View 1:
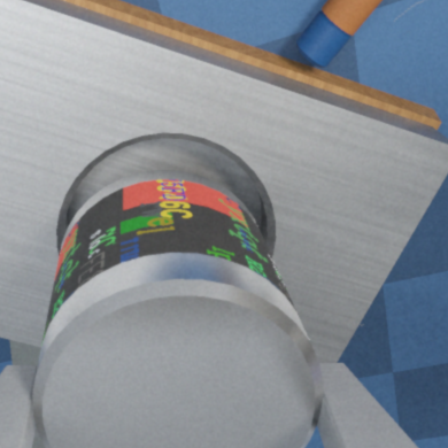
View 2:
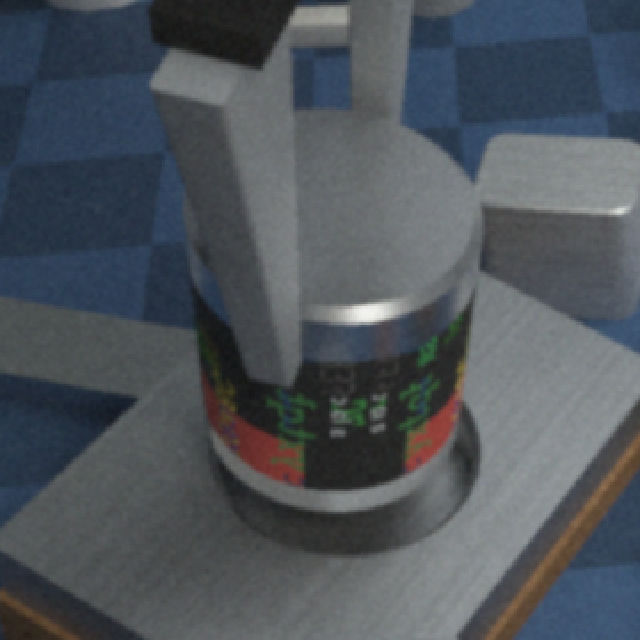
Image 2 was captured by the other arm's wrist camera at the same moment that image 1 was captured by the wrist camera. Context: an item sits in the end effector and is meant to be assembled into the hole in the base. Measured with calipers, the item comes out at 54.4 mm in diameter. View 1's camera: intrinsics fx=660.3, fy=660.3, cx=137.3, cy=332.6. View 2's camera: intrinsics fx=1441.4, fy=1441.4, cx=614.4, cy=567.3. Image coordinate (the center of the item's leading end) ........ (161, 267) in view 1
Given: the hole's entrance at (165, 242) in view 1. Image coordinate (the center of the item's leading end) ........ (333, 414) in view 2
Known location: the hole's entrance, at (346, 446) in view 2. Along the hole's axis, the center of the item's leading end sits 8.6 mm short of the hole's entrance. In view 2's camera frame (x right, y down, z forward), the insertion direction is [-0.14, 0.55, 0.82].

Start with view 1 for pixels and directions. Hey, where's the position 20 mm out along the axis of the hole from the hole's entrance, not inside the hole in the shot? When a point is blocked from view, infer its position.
(168, 277)
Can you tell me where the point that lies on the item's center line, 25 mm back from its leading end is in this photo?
(167, 314)
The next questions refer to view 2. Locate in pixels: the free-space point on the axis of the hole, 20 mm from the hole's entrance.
(346, 388)
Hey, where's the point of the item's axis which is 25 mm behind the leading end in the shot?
(334, 339)
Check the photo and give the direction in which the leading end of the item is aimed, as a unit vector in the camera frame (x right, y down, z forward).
[-0.17, 0.53, 0.83]
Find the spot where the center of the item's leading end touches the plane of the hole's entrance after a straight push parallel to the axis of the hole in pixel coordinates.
(334, 438)
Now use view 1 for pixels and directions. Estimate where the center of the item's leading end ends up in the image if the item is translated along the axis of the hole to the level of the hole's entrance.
(161, 253)
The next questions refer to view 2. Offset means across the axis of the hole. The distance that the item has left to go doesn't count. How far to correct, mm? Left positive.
-2.7 mm
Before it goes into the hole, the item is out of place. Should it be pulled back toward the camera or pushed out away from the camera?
Pulled back
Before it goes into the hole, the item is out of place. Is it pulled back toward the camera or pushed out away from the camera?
Pushed out
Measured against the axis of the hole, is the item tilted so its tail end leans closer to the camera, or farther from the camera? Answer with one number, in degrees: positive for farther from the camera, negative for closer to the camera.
-2
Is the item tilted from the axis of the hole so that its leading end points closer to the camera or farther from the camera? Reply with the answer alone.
Farther
